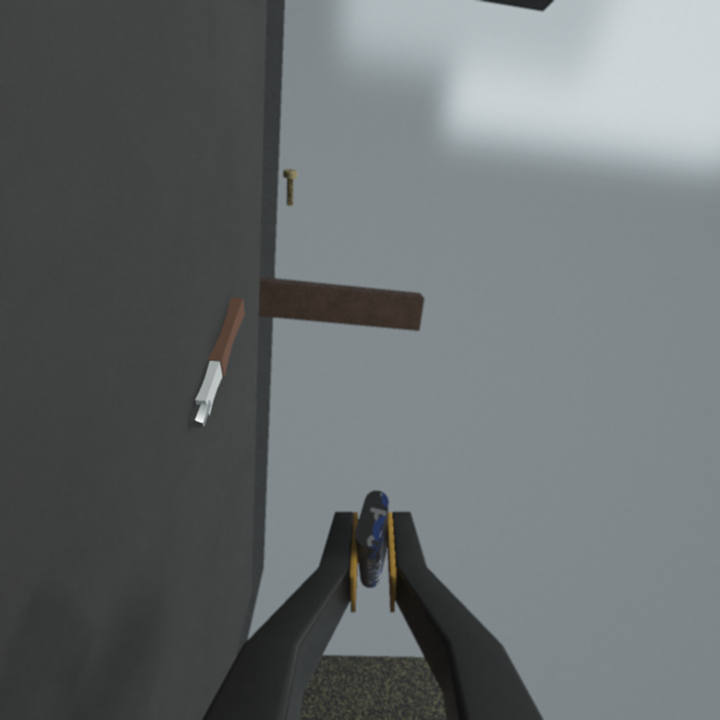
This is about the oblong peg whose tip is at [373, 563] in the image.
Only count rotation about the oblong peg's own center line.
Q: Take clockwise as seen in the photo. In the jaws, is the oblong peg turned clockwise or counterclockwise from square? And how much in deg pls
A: 15° clockwise
